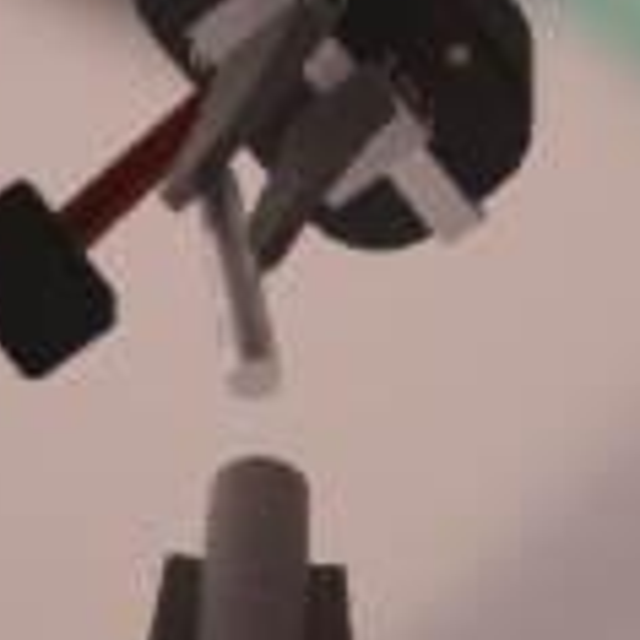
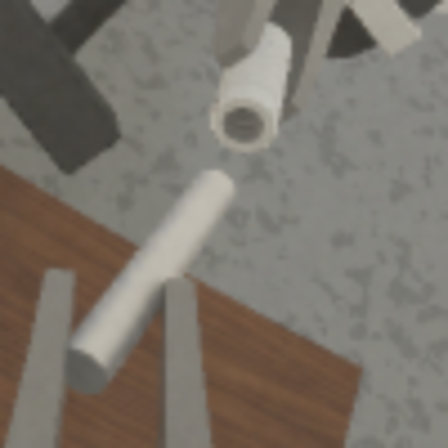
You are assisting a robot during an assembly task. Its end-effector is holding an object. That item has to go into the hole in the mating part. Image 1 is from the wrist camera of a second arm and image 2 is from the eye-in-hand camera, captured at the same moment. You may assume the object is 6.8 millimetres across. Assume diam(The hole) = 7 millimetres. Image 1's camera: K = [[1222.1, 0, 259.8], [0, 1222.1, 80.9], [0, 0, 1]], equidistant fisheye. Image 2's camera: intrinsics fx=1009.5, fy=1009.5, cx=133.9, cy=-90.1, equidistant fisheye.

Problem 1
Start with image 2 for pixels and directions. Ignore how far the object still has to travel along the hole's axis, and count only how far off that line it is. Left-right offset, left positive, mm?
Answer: 2.0 mm
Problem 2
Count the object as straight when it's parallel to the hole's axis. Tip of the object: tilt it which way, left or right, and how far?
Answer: 11.5° to the left
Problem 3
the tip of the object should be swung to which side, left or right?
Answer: left
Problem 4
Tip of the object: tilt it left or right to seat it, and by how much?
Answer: Left by 11.5°
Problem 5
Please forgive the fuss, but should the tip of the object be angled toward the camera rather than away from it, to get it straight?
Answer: Yes
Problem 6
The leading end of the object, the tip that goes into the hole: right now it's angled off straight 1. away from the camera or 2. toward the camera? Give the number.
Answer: 1
